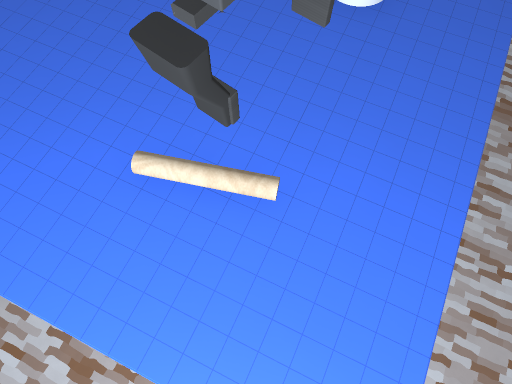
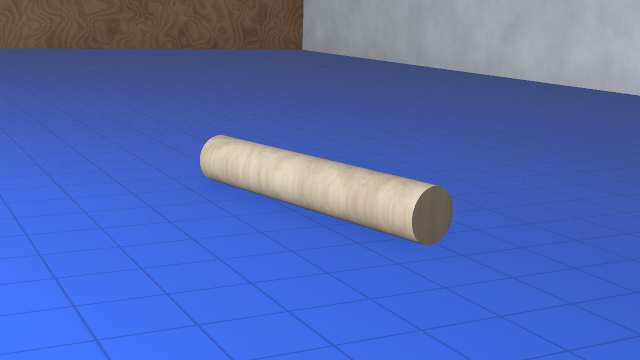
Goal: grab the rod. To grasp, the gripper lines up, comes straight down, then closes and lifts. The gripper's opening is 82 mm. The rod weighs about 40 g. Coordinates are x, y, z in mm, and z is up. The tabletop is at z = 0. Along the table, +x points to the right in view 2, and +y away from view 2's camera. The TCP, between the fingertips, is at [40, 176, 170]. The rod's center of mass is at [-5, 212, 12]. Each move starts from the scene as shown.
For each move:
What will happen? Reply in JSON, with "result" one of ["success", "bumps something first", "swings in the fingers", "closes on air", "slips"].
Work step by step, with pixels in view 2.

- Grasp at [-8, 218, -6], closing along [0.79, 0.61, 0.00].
Open fingertips: [229, 229] and [371, 206]
Their height above the table: -6 mm
Way in: a finger hits the table at [203, 213].
Answer: {"result": "bumps something first"}

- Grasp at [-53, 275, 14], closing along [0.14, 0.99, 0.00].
Open fingertips: [200, 165] and [239, 140]
Their height above the table: 14 mm
Way in: clear.
The fingers overlap it by 10 mm from their tips.
They meet a corner or a slope.
That's too steep for friction to hold.
Answer: {"result": "slips"}
